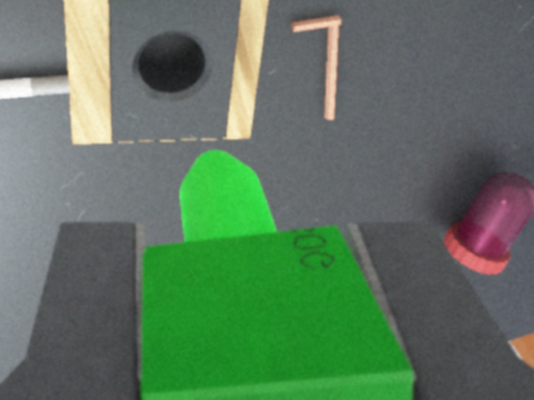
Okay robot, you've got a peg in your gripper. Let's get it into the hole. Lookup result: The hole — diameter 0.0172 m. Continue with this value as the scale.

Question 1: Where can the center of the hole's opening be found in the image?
(172, 67)

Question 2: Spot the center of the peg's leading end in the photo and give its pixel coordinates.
(214, 169)

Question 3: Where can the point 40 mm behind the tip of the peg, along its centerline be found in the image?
(254, 345)

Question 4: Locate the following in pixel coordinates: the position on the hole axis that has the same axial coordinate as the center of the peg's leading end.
(200, 176)

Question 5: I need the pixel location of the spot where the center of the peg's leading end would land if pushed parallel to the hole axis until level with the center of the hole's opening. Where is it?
(183, 61)

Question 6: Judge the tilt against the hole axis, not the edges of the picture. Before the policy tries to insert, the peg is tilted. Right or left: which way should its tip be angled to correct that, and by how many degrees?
Left, 2 degrees

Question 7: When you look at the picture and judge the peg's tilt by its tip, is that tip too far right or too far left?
The tip is too far right.

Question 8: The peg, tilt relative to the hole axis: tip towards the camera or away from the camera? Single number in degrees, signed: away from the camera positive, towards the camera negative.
10

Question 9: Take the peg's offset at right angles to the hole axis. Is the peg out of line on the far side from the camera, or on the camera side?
On the camera side, 1 mm.

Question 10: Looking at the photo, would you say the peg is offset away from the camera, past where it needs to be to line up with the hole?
No
